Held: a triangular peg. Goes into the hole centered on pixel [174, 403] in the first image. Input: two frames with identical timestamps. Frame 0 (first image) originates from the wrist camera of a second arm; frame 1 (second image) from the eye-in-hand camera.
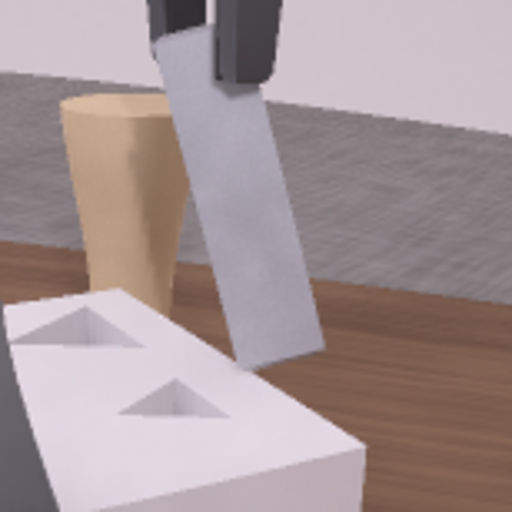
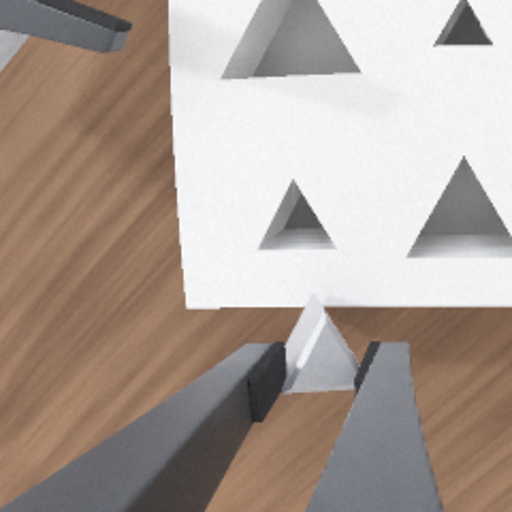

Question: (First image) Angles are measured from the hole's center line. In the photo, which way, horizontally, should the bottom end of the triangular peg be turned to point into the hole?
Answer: Left
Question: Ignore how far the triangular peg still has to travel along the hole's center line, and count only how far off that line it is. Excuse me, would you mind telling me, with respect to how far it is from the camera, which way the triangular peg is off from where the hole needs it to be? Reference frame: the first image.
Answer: Too far from the camera
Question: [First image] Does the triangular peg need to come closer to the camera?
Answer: Yes.
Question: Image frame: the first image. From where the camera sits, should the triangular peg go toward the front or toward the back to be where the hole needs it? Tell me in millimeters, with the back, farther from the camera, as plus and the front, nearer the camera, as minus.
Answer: -17.4 mm
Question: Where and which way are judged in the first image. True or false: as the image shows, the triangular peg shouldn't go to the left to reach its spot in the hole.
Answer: False
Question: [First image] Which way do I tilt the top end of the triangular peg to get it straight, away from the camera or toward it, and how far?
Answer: Toward the camera, 6 degrees
